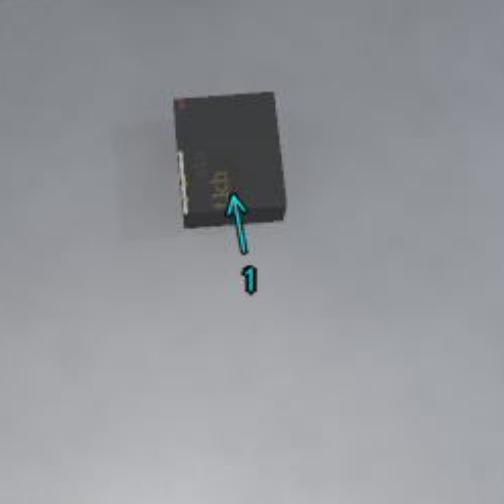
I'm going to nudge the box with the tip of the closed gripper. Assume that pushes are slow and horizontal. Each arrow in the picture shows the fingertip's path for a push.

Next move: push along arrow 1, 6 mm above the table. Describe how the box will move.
It slides along with almost no turn.
